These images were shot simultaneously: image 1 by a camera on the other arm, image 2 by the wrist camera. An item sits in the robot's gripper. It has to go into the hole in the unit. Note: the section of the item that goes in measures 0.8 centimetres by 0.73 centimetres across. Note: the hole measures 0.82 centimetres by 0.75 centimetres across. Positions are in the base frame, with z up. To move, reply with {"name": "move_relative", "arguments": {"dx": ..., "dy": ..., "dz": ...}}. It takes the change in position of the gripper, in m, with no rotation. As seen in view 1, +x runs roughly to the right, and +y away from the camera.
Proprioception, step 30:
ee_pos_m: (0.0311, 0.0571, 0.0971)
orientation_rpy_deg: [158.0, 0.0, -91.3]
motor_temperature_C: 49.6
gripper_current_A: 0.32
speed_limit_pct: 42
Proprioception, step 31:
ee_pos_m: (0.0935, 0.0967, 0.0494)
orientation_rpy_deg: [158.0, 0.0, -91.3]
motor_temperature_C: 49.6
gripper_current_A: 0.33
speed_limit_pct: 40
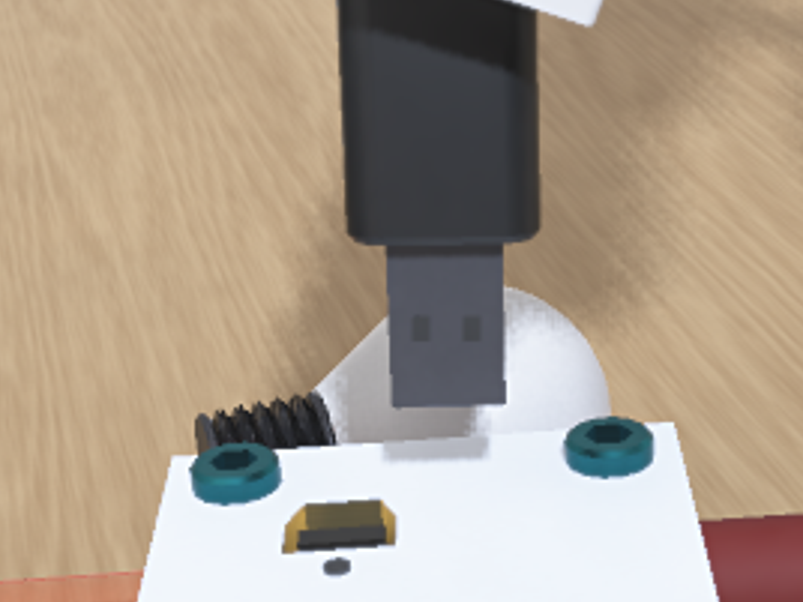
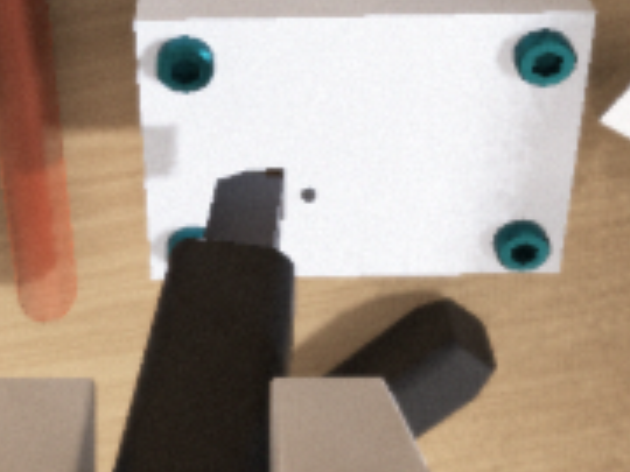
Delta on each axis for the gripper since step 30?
(0.0624, 0.0396, -0.0477)
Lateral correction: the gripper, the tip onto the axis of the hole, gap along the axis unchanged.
{"name": "move_relative", "arguments": {"dx": -0.0087, "dy": -0.0009, "dz": 0.0000}}
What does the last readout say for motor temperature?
49.6 C
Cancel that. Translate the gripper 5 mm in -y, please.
{"name": "move_relative", "arguments": {"dx": 0.0000, "dy": -0.0050, "dz": 0.0000}}
